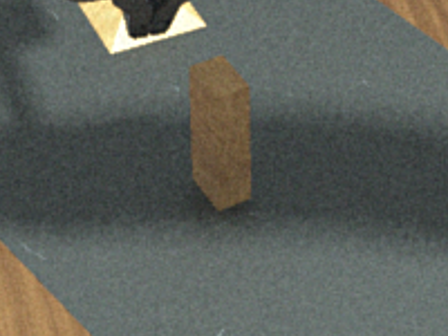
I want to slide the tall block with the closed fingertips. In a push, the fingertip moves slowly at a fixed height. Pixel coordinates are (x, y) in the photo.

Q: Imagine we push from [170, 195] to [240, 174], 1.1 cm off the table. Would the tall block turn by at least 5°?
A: Yes
